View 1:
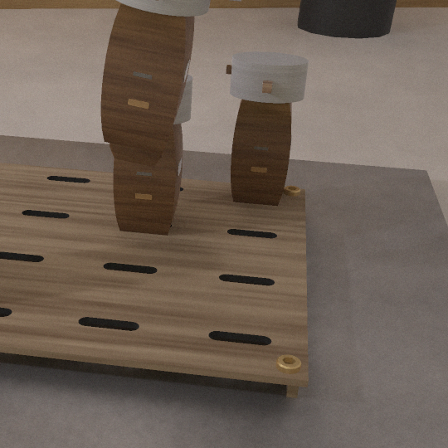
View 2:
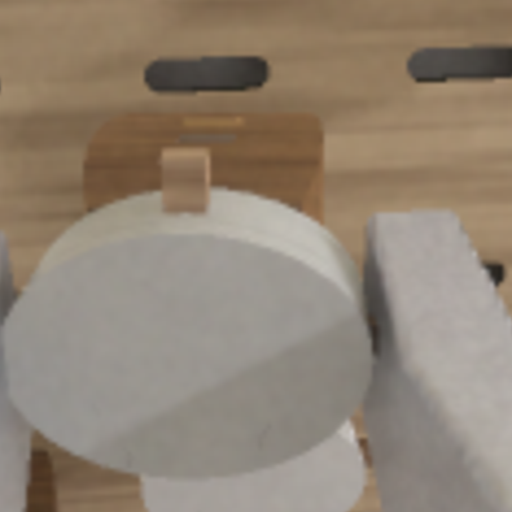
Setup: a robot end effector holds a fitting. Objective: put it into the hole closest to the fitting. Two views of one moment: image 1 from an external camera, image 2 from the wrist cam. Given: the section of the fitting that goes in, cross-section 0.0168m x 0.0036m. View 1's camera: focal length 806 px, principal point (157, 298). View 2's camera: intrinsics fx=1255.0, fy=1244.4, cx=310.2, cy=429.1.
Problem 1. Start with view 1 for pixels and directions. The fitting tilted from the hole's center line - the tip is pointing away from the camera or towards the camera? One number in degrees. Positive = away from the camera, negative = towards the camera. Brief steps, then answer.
If it were straight, the fitting would be seen about 69° from end-on
It's seen about 60° from end-on
Its back end leans 69 - 60 = 9° towards the camera, so its tip points away from the camera
Answer: 9
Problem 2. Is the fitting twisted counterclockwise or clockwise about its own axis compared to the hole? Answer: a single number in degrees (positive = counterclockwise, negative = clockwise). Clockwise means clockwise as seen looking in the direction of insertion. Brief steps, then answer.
Across its tip, its midline runs from (114, 156) to (154, 165)
Matched to the hole, that would run from (114, 156) to (154, 164)
So it's rolled about 0°
Answer: 0
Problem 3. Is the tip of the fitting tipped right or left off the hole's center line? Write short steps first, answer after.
Tip at (134, 160)
30 mm back along its center line: (147, 69)
If it were straight, that would be at (136, 63)
The difference has a component of 11.6 px right
At about 3.45 px/mm, that's 11.6 / 3.45 = 3.4 mm
Its back end leans asin(3.4 / 30) = 7° that way, so its tip points left
Answer: Left
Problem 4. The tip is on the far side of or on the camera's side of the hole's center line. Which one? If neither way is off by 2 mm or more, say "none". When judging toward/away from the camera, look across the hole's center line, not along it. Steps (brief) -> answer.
View 1: tip at (134, 160), hole at (130, 268)
View 2: tip at (227, 169), hole at (207, 74)
Let g be the gap along the axis, d the offset away from view 1's camera, and s the offset to the right in view 1
s ≈ 0.8 mm
In view 1 it looks 33.5 mm out along the axis: 0.88 g + 0.47 d = 33.5
In view 2 it looks 11.3 mm out along the axis: 0.29 g + 0.96 d - 0.06 s = 11.3
Solving: g = 37.9 mm, d = 0.4 mm
Answer: none
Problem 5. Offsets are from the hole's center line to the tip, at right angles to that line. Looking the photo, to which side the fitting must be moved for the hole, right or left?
Left
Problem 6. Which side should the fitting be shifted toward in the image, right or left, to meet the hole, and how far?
Left, 0.8 mm
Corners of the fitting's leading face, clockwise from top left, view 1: (114, 154), (155, 162), (154, 167), (113, 158)
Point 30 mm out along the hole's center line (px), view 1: (131, 184)
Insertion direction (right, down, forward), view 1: [-0.03, 0.86, 0.51]
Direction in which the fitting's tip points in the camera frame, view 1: [-0.15, 0.77, 0.63]
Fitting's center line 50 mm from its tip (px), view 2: (198, 302)
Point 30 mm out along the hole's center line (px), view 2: (226, 143)
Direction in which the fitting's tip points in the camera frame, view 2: [-0.01, -0.42, 0.91]
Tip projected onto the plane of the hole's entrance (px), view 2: (202, 78)
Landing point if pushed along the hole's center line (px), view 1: (132, 267)
